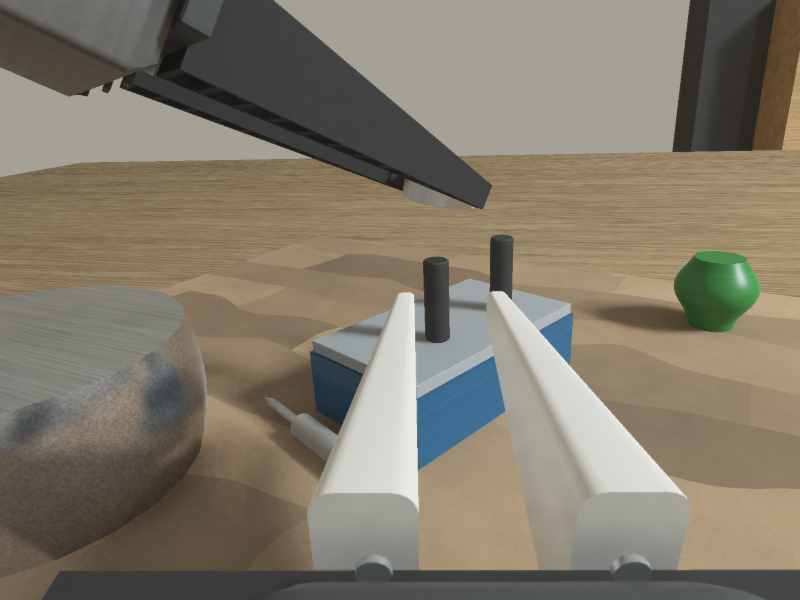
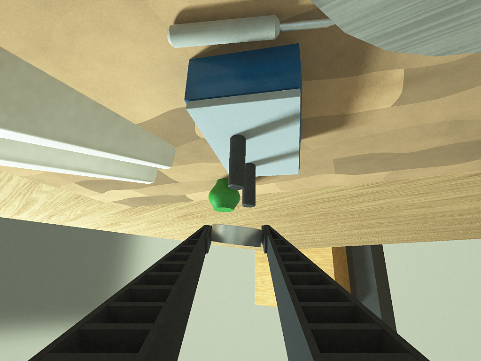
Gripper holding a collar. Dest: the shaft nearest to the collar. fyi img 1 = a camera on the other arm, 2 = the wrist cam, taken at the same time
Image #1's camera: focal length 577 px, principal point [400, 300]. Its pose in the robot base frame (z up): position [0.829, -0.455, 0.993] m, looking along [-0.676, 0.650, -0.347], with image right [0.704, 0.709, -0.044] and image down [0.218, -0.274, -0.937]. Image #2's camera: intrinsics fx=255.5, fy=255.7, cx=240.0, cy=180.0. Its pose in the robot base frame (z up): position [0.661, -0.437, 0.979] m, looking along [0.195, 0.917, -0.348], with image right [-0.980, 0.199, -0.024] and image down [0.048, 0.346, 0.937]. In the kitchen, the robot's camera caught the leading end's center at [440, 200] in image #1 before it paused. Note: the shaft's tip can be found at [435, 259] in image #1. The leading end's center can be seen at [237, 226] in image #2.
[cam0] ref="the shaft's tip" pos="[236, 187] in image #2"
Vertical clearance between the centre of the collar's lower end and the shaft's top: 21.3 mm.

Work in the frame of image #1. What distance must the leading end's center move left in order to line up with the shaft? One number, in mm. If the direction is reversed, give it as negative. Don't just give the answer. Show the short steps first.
Leading end at [440, 200], shaft at [435, 259]
Gap along the axis ≈ 21.3 mm
Pushed straight on, it lands at [441, 257]
Its miss has a component of 6.1 px right
Scale that way ≈ 2.71 px/mm
Offset = 6.1 / 2.71 = 2.3 mm
Answer: 2.3
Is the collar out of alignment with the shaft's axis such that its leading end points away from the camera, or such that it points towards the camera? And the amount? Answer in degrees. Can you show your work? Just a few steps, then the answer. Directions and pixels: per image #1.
If it were straight, the collar would be seen about 79° from end-on
It's seen about 80° from end-on
Its rear end leans 80 - 79 = 1° away from the camera, so its leading end points towards the camera
Answer: Towards, 1 deg
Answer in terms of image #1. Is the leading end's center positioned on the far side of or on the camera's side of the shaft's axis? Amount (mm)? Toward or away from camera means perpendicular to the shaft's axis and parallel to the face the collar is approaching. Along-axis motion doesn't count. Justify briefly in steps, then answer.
Image #1: leading end at [440, 200], shaft at [435, 259]
Image #2: leading end at [237, 226], shaft at [236, 187]
Let g be the gap along the axis, d the offset away from image #1's camera, and s the offset to the right in image #1
s ≈ 2.3 mm
In image #1 it looks 21.3 mm out along the axis: 0.96 g + 0.28 d = 21.3
In image #2 it looks 1.3 mm across the axis (right is positive): 0.82 d - 0.58 s = 1.3
Solving: g = 21.3 mm, d = 3.2 mm
Answer: Far side, 3.2 mm
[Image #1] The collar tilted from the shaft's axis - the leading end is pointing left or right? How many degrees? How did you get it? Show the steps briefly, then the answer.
Leading end at [440, 200]
10 mm back along its center line: [445, 172]
If it were straight, that would be at [440, 172]
The difference has a component of 5.0 px right
At about 2.84 px/mm, that's 5.0 / 2.84 = 1.8 mm
Its rear end leans asin(1.8 / 10) = 10° that way, so its leading end points left
Answer: Left, 10 deg
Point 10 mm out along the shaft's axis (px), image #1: [435, 233]
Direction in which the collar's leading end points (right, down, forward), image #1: [-0.14, 0.93, 0.34]
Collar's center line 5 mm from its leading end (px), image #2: [236, 235]
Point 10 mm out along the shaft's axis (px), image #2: [235, 204]
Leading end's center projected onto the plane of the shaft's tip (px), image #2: [238, 189]
